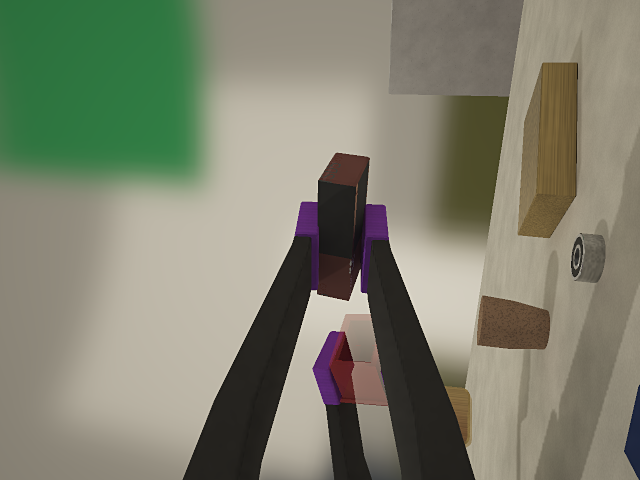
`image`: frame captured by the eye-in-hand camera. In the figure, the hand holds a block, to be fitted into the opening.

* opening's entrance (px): (359, 338)
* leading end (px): (339, 281)
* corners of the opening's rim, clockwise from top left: (350, 318), (380, 318), (369, 360), (337, 358)
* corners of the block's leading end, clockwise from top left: (332, 264), (358, 269), (347, 300), (319, 295)
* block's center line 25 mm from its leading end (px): (342, 229)
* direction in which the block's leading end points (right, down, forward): [-0.01, 0.81, 0.59]
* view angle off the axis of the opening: 45 deg
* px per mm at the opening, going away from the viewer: 1.7
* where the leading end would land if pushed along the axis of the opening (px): (357, 333)
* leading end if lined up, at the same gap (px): (341, 285)
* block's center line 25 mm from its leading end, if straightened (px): (322, 230)

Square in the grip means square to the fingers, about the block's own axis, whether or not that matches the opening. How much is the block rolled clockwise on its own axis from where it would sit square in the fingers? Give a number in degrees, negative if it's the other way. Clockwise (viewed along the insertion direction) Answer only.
13

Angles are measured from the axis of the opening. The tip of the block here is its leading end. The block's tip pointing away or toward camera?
away

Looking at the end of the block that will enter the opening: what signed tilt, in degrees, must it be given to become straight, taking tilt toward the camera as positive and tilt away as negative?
5°

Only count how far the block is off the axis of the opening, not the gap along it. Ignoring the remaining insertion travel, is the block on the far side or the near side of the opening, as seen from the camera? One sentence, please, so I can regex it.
It is on the far side.

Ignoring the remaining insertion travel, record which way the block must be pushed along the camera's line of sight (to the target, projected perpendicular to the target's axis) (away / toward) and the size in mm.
Toward, 2.8 mm

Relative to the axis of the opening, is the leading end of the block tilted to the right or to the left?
left

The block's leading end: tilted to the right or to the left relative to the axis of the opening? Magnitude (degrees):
left, 16 deg

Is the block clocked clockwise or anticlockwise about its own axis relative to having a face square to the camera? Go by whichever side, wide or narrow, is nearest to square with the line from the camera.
clockwise
